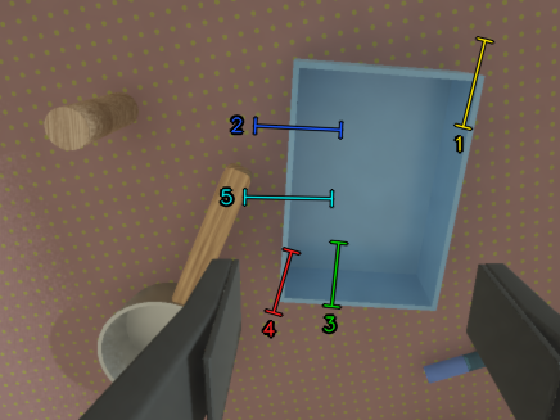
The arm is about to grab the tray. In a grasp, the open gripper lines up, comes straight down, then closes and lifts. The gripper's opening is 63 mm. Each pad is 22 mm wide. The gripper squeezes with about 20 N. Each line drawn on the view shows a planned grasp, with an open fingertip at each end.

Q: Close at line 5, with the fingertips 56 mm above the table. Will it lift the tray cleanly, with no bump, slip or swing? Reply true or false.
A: false
